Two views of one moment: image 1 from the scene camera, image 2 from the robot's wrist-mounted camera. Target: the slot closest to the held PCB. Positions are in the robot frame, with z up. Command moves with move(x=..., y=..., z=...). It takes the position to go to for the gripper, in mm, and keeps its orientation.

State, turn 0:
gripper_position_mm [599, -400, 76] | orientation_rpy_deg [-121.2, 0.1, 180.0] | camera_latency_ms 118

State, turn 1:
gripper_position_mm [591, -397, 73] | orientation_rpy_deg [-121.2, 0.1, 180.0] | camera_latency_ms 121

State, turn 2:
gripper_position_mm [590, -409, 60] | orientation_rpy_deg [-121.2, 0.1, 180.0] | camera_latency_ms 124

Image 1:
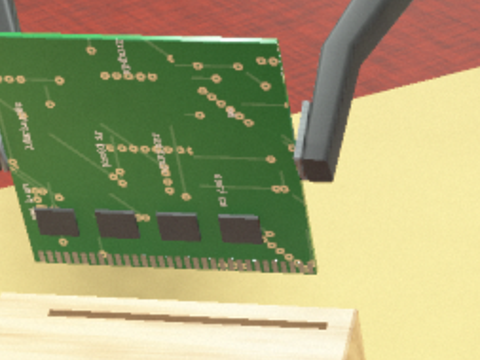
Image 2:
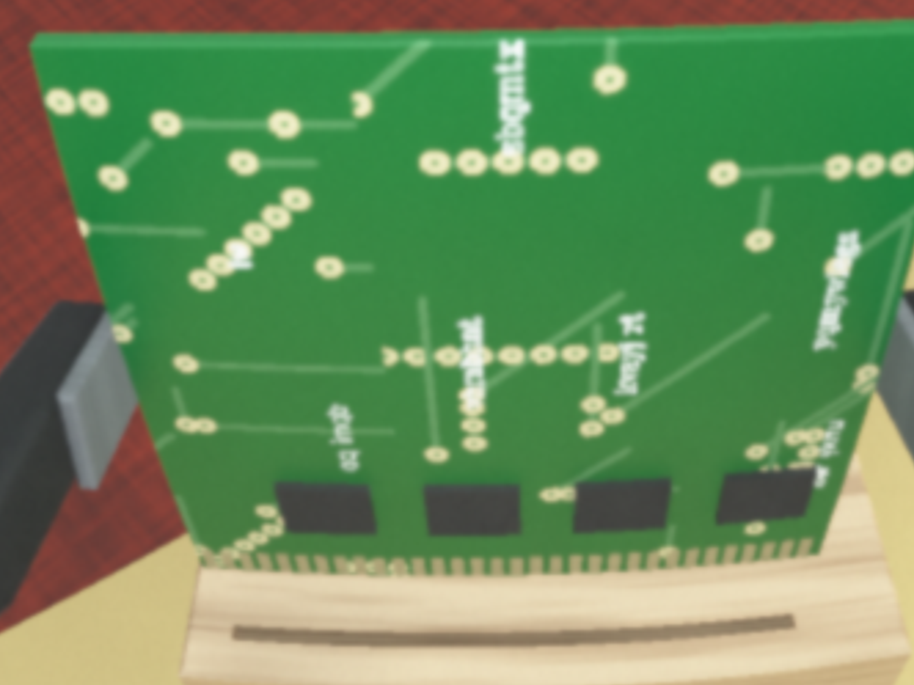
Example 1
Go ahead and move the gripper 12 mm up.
move(x=590, y=-409, z=72)
